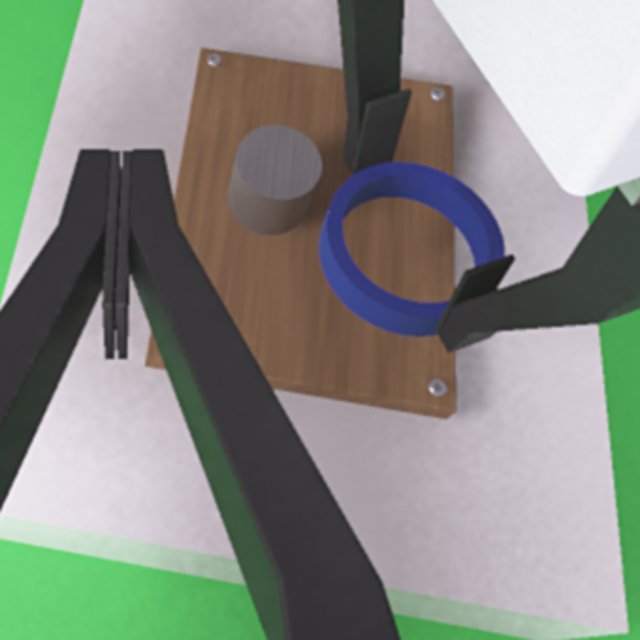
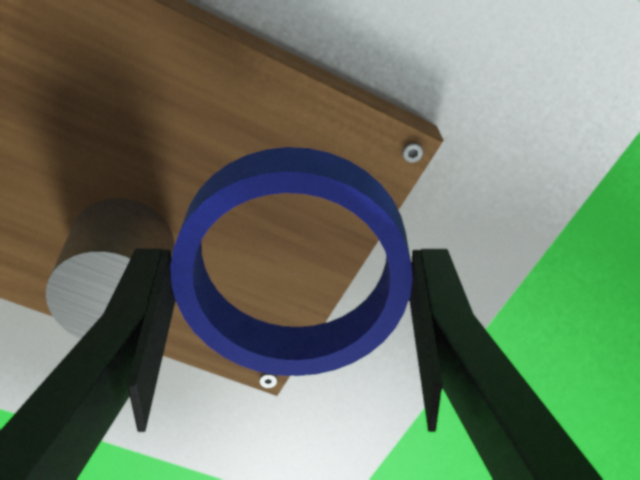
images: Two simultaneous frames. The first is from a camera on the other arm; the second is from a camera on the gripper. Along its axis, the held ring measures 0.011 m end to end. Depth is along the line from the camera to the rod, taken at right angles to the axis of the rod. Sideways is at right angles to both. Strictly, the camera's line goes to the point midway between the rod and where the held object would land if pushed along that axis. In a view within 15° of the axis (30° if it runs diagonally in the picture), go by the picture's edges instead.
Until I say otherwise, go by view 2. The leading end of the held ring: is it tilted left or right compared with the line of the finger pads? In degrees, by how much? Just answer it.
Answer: Right, 1°
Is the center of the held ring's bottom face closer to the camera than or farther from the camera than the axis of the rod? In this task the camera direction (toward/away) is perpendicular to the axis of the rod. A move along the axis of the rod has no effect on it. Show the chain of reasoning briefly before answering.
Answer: View 2: leading end at (294, 251), rod at (104, 300)
View 1: leading end at (403, 256), rod at (278, 161)
Let g be the gap along the axis, d the offset away from view 2's camera, and s the offset to the right in view 2
s ≈ 37.0 mm
In view 2 it looks -19.3 mm out along the axis: 0.6 g + 0.78 d - 0.14 s = -19.3
In view 1 it looks -14.8 mm out along the axis: 0.52 g - 0.36 d - 0.77 s = -14.8
Solving: g = 9.0 mm, d = -25.0 mm
=> Closer
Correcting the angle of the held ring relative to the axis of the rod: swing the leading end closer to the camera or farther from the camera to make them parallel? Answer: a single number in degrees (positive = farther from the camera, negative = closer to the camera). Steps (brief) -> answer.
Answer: If it were straight, the held ring would be seen about 32° from end-on
It's seen about 31° from end-on
Its back end leans 32 - 31 = 1° closer to the camera, so its leading end points farther from the camera
=> -1
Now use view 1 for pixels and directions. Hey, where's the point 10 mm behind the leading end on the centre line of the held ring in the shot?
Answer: (414, 238)
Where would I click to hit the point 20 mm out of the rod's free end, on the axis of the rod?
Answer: (289, 124)
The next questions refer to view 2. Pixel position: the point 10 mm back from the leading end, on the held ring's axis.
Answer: (291, 278)
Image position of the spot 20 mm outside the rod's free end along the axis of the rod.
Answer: (86, 359)
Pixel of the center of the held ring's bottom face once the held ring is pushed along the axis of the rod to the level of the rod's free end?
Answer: (292, 227)
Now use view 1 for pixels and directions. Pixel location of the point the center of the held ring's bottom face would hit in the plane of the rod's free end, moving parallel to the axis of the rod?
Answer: (394, 270)
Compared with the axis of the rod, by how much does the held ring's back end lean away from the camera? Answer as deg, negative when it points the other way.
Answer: 4
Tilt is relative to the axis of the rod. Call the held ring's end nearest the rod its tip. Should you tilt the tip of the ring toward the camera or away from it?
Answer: away
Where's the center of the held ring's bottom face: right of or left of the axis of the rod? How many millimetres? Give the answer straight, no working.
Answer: Right, 41.5 mm
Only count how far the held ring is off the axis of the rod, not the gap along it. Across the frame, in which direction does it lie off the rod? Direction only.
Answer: right
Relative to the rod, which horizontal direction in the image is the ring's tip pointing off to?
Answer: Right
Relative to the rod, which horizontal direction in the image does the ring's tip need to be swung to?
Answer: Left
